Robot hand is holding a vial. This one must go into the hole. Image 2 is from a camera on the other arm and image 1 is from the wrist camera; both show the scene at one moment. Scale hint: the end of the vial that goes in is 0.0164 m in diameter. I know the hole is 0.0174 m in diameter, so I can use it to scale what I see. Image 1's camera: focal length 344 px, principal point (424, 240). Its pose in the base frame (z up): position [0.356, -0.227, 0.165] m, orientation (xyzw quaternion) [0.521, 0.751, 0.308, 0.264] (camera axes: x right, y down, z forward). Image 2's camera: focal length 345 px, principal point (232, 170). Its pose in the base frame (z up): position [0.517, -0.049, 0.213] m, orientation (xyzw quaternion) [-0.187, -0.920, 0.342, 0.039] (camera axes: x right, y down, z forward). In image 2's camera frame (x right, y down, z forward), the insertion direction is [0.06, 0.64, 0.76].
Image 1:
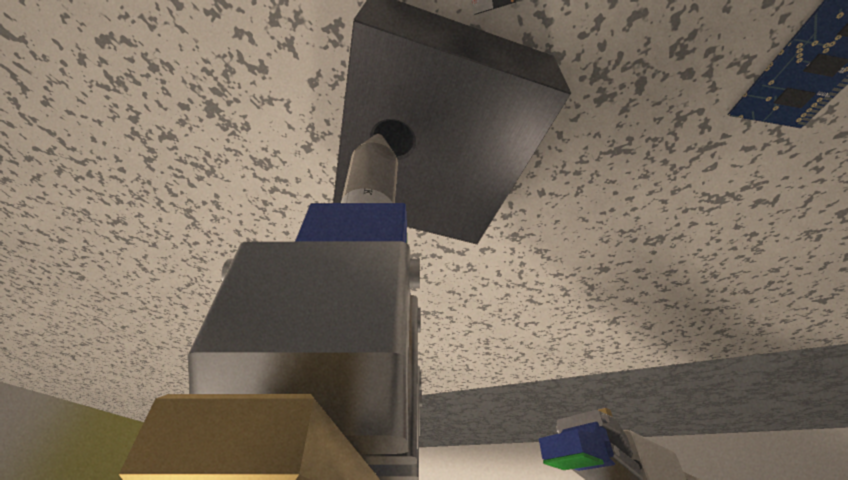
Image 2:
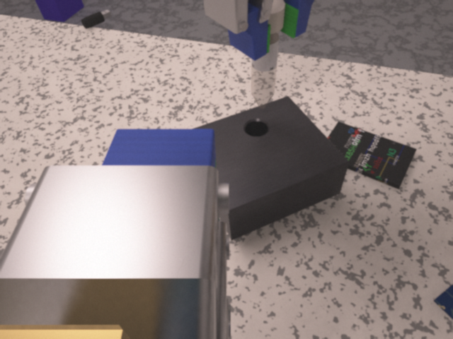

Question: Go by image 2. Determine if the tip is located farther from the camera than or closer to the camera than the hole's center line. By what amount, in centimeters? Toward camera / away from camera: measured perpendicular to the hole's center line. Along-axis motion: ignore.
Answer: farther, 0.82 cm

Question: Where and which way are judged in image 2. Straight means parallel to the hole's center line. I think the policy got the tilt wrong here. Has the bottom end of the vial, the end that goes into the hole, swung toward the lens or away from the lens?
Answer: away

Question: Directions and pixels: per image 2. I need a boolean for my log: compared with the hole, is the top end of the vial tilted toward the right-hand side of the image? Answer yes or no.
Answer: yes

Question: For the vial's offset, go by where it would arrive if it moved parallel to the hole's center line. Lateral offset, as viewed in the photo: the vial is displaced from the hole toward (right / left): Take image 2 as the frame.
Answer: Right

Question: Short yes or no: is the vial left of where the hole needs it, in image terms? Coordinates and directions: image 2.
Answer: No
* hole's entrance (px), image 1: (393, 140)
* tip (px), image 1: (378, 138)
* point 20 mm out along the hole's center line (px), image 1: (386, 168)
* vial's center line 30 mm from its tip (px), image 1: (370, 191)
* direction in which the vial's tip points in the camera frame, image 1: [0.00, -0.76, 0.65]
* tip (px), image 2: (261, 106)
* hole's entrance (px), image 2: (256, 127)
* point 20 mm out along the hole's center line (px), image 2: (256, 106)
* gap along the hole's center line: 1.28 cm
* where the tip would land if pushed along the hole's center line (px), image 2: (261, 120)
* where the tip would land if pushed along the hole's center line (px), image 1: (383, 121)

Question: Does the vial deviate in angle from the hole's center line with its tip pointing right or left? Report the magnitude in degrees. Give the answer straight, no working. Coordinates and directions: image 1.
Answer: left, 5 degrees

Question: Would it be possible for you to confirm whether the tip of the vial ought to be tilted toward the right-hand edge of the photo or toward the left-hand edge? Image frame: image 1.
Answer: It ought to be tilted toward the right-hand edge.
